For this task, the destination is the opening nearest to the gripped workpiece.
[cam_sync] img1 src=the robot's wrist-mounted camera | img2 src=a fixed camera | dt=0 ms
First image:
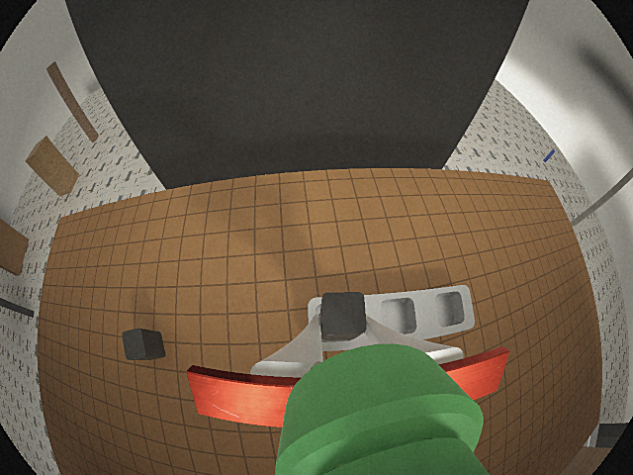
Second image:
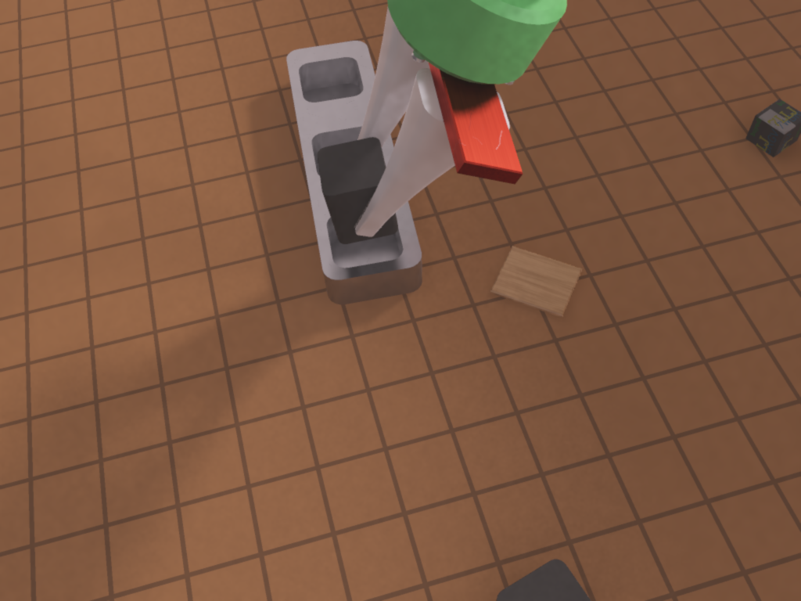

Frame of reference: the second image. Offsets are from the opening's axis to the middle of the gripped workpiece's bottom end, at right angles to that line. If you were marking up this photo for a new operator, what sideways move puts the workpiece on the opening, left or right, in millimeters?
Left, 1.4 mm
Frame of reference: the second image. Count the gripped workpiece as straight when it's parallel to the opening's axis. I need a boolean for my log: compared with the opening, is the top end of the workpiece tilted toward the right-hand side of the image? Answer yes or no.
no
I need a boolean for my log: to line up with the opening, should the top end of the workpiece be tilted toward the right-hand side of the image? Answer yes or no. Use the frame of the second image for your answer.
yes
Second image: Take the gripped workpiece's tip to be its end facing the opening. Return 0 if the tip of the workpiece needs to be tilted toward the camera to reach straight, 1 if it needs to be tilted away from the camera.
0
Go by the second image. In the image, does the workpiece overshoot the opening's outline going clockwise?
Yes.
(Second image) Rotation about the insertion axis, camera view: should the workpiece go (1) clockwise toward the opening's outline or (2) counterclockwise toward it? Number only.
2
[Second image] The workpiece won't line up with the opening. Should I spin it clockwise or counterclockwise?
Spin it 2° counterclockwise.
